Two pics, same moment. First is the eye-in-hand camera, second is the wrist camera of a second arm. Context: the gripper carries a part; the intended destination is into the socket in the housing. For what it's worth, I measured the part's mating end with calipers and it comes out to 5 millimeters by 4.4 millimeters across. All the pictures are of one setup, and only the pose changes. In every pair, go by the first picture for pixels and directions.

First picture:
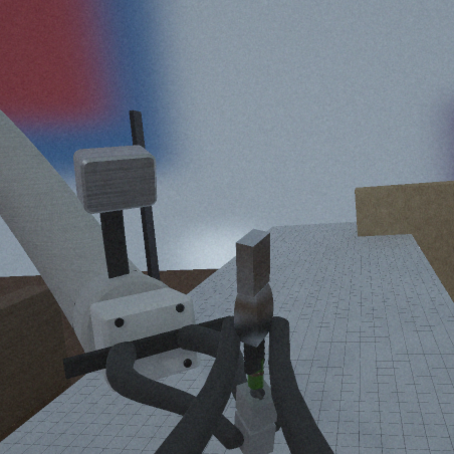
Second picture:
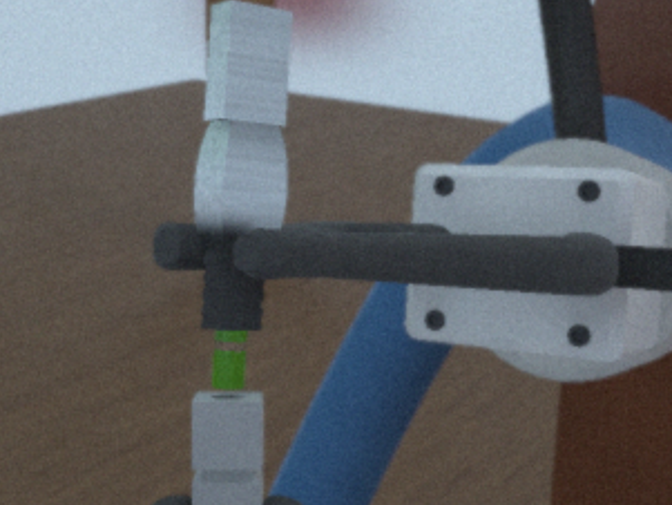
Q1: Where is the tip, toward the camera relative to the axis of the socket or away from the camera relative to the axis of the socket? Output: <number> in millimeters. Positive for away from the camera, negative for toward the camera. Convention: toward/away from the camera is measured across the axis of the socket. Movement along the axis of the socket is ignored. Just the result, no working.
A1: 2
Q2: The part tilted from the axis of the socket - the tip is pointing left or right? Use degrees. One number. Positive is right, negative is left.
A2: 4.1
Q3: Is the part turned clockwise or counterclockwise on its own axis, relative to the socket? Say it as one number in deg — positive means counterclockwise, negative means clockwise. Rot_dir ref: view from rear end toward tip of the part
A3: 33.4
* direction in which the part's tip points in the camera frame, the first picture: [0.00, 0.92, 0.40]
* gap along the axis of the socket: 2 mm

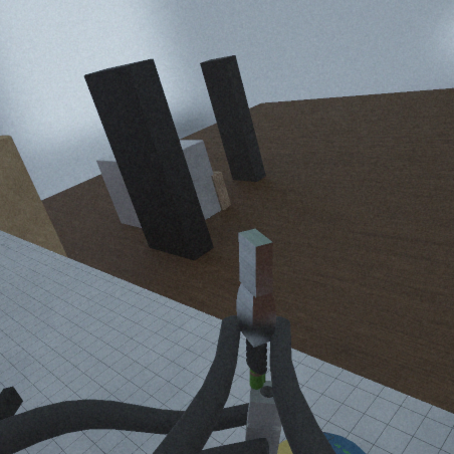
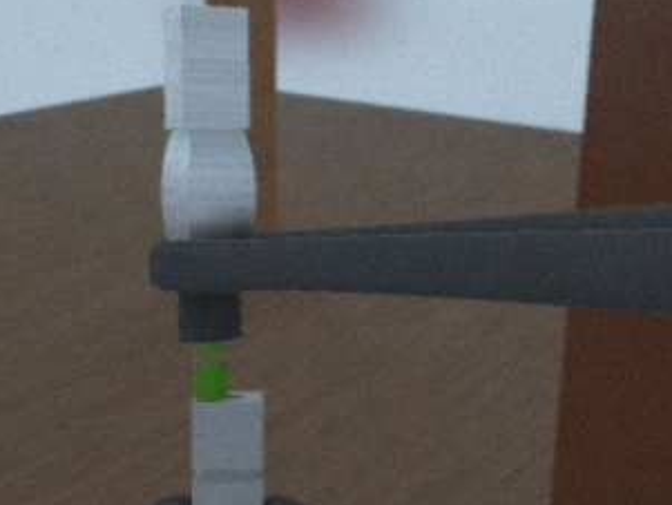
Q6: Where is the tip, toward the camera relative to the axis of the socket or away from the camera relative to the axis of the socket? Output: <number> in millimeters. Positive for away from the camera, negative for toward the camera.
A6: 2
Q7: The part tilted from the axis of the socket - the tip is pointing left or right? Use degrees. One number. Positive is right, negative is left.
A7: 5.8
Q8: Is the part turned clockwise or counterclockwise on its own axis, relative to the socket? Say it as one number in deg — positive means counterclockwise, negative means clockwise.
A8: 31.4
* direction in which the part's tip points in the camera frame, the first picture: [0.00, 0.92, 0.40]
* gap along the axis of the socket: 0 mm

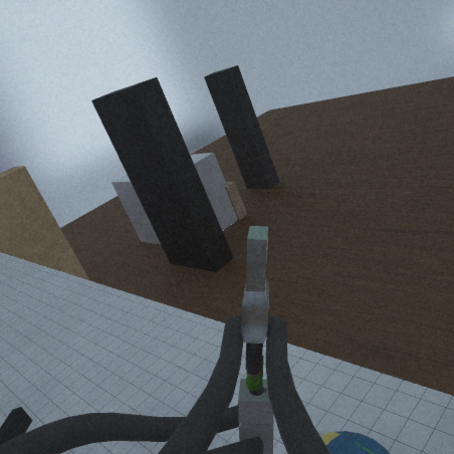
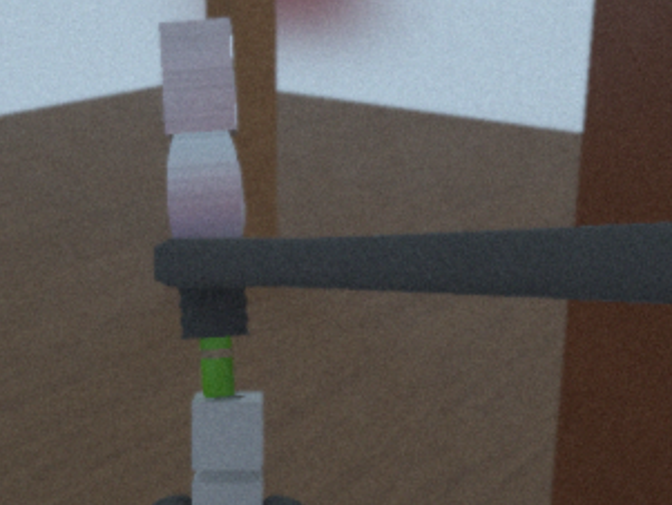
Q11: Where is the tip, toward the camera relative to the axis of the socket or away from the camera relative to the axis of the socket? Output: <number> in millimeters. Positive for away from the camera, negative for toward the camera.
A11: 1
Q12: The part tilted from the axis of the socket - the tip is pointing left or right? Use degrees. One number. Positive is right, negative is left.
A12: -2.1
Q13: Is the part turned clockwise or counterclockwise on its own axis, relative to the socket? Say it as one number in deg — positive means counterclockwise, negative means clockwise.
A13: -0.6
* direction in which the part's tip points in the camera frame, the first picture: [-0.03, 0.94, 0.34]
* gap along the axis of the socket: 0 mm
